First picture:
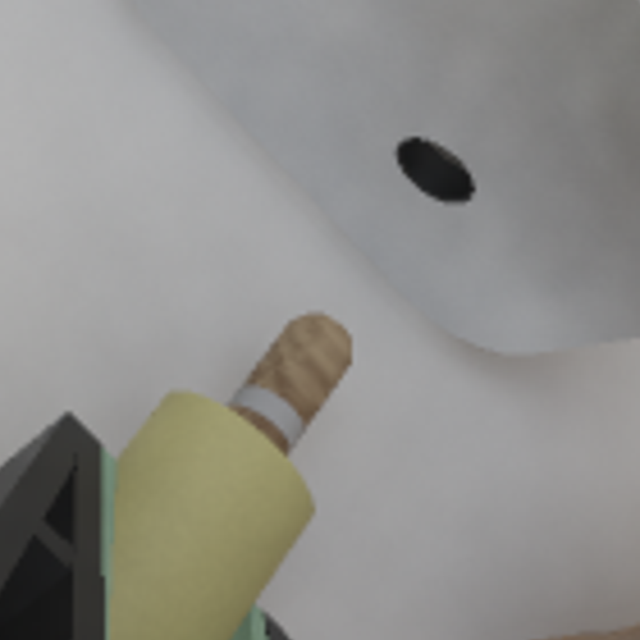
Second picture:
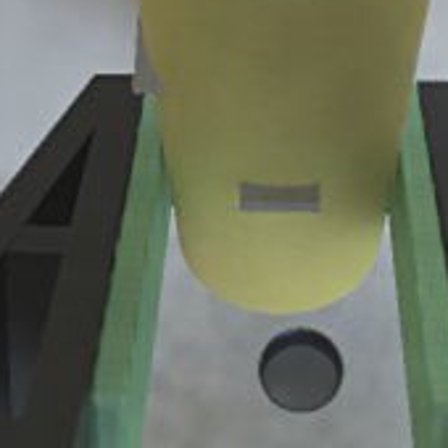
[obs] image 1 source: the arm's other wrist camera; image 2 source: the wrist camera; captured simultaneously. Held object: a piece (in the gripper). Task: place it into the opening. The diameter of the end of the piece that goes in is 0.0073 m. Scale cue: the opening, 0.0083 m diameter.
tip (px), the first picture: (327, 332)
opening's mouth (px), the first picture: (434, 171)
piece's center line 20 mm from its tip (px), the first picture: (216, 487)
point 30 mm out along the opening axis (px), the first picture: (262, 390)
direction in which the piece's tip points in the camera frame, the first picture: [0.56, -0.68, 0.46]
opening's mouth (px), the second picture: (301, 369)
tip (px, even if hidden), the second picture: (279, 281)
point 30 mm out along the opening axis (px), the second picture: (304, 261)
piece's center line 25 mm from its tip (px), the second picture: (280, 201)
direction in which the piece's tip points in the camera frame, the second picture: [0.00, 0.51, 0.86]
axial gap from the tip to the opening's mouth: 20 mm
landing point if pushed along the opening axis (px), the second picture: (279, 351)
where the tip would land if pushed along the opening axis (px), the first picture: (437, 191)
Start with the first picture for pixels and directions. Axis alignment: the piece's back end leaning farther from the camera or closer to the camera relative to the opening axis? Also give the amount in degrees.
6° closer
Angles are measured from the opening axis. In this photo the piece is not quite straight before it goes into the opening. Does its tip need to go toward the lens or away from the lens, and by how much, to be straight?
Toward the lens, 6°
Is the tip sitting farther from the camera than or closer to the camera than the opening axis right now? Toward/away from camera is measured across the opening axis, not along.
farther
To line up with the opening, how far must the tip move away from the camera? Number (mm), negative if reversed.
-3
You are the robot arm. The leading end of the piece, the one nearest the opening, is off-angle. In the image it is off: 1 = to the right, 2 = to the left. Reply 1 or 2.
2
